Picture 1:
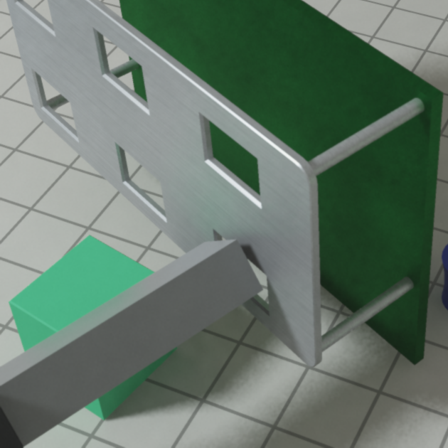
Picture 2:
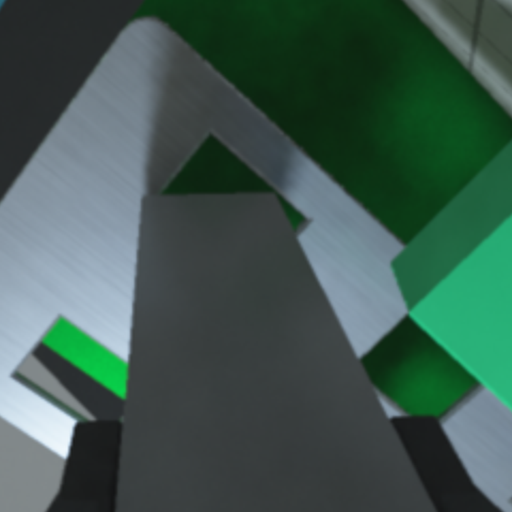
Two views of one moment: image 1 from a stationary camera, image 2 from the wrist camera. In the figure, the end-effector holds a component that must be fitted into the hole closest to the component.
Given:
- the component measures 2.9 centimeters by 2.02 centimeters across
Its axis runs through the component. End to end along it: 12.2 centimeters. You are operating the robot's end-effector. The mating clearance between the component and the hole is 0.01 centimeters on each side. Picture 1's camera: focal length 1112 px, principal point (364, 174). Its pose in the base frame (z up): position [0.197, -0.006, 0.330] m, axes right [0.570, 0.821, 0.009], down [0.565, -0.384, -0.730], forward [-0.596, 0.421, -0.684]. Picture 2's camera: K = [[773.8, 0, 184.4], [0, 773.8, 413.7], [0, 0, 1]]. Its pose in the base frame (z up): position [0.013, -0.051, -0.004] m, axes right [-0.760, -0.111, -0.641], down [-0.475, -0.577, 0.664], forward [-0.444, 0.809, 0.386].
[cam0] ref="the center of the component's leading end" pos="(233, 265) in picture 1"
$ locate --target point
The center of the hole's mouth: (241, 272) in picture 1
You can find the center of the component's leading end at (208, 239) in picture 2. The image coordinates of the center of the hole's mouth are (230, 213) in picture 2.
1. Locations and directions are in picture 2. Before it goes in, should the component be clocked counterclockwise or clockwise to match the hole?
clockwise
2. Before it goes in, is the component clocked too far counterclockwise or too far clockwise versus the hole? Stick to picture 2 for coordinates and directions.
counterclockwise
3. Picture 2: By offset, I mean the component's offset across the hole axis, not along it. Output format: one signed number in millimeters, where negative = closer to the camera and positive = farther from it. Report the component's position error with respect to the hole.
4.0
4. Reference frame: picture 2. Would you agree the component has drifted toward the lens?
No
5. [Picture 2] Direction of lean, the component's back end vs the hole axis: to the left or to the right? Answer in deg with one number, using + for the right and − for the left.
1
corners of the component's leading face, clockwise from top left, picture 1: (204, 241), (236, 239), (263, 289), (230, 289)
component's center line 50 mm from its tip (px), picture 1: (114, 340)
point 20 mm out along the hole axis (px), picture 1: (196, 300)
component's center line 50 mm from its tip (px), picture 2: (224, 329)
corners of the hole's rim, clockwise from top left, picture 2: (210, 133), (308, 219), (247, 285), (151, 206)
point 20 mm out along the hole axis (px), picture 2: (236, 241)
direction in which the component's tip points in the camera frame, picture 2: [-0.03, -0.50, 0.87]
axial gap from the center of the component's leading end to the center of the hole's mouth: 3.4 mm
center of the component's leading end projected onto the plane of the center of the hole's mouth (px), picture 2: (207, 234)
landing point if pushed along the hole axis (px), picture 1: (241, 260)
